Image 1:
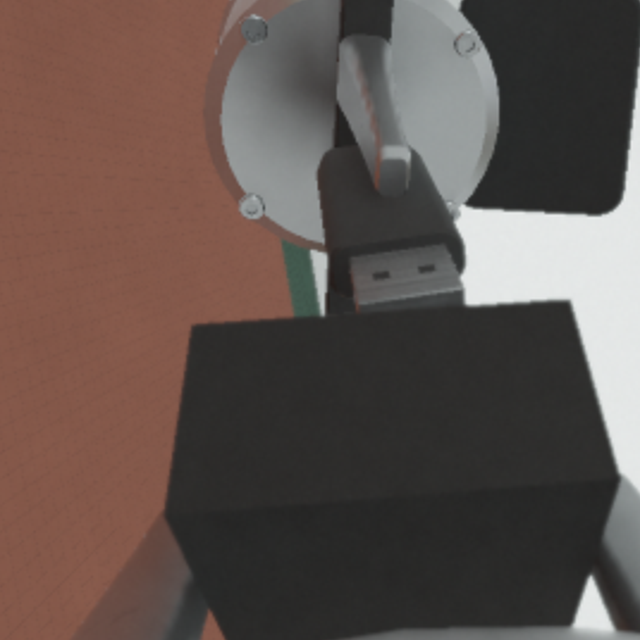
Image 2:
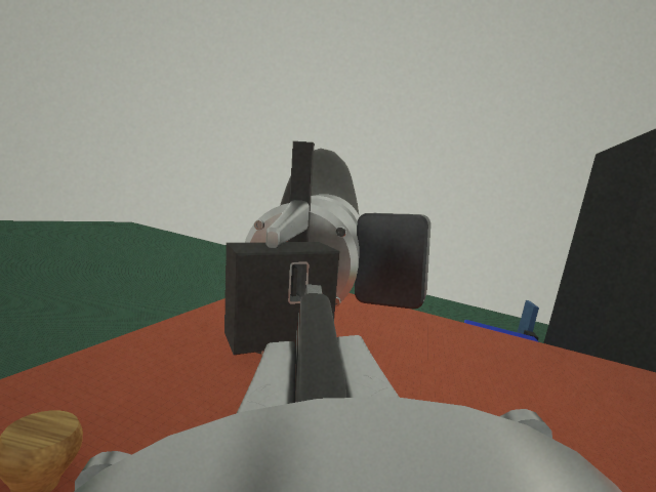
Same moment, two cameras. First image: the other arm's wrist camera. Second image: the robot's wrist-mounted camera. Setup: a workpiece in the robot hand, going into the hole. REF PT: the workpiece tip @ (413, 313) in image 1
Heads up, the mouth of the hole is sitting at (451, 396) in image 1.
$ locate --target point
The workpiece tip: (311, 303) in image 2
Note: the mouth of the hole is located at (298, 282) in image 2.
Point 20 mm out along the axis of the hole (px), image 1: (433, 255)
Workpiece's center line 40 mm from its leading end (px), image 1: (374, 188)
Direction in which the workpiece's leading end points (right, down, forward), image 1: [0.16, 0.41, -0.90]
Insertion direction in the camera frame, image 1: [0.08, 0.71, -0.70]
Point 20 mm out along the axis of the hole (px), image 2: (323, 303)
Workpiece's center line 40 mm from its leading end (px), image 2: (317, 390)
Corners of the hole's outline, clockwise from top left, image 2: (291, 264), (307, 263), (304, 300), (289, 302)
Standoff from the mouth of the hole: 11.2 mm
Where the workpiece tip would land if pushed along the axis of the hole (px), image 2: (298, 291)
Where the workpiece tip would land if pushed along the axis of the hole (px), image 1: (421, 398)
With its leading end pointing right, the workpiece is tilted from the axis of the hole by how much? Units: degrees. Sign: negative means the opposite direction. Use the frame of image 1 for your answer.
6.1
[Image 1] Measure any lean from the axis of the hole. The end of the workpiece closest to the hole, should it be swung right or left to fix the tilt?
It should be swung left.
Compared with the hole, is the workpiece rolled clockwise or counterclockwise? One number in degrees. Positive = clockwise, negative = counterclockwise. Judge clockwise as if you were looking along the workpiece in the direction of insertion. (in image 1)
1.9
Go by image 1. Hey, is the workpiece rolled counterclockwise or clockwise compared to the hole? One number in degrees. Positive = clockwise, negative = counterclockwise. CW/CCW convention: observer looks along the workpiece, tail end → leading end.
1.9
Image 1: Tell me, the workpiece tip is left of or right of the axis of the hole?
Left
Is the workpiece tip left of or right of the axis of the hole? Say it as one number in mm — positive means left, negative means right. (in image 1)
3.0
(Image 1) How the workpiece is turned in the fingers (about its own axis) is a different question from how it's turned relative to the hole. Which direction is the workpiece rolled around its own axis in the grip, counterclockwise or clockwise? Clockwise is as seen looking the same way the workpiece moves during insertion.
Clockwise
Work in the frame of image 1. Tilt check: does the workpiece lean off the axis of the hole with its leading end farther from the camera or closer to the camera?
Closer
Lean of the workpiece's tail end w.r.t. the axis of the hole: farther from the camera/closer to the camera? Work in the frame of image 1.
Farther
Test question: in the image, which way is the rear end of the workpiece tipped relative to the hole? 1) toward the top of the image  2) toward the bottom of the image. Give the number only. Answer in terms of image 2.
2
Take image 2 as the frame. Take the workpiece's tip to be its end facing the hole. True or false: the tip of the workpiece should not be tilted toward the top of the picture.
True
